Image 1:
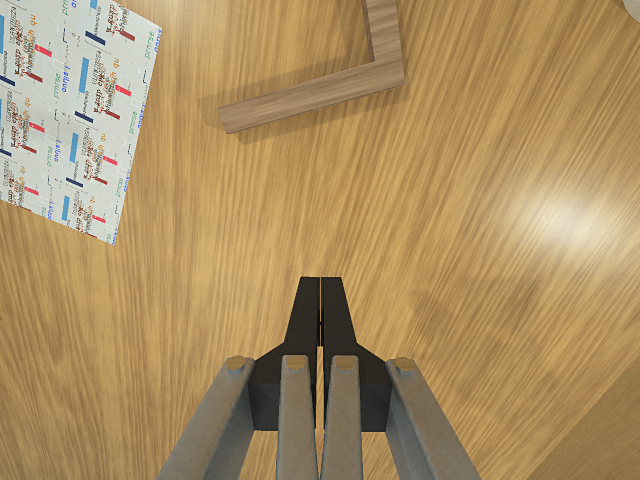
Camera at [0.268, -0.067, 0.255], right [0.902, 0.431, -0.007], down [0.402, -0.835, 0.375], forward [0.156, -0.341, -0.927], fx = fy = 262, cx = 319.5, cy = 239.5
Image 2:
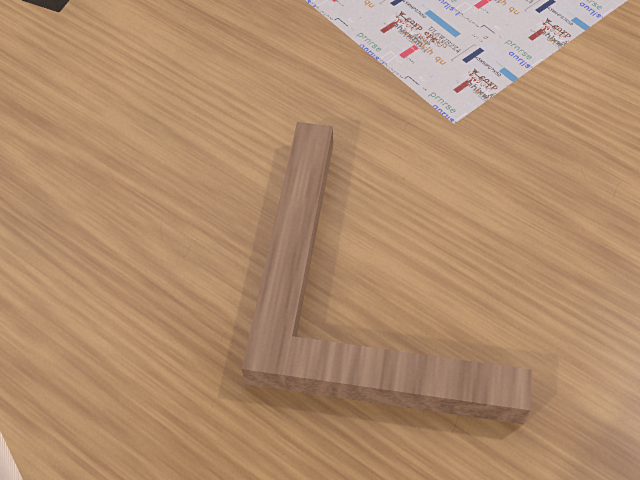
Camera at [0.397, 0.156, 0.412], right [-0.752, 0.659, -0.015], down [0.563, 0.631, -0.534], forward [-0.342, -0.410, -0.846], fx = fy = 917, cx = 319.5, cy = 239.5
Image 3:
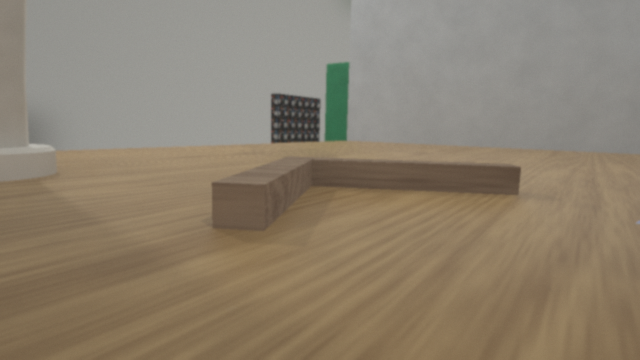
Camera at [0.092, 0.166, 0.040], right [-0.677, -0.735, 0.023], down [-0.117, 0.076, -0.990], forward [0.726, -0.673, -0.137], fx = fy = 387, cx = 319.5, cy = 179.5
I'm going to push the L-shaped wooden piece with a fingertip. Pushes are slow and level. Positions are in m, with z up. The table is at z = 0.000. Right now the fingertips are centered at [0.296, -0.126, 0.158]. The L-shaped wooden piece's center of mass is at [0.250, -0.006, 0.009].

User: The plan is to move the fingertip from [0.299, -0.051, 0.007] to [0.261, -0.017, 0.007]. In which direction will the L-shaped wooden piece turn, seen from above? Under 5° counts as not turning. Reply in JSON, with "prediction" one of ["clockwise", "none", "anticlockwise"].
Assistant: {"prediction": "none"}

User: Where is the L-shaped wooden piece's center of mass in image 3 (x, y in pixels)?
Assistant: [350, 178]
